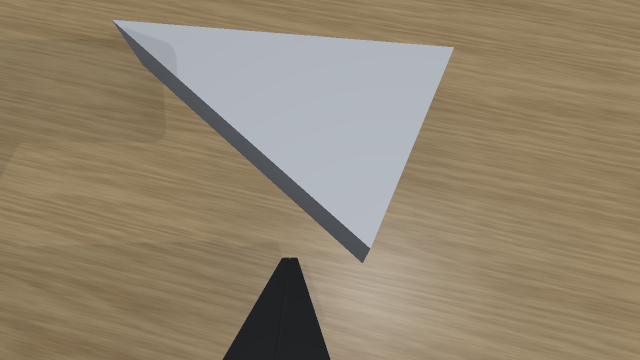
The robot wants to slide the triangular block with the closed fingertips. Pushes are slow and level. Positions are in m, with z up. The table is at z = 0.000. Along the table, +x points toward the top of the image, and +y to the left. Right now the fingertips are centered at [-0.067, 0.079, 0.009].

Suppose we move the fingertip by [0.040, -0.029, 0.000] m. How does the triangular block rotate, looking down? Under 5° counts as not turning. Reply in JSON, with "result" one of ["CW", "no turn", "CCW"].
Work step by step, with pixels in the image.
The push goes from [290, 264] to [380, 143].
In the image, it goes mostly up.
The center of mass is at [307, 115]. Projected to the push's height, it's at [307, 120].
The push's line passes right of the center of mass.
Pushing up, right of the center of mass, turns it counterclockwise.
Answer: {"result": "CCW"}
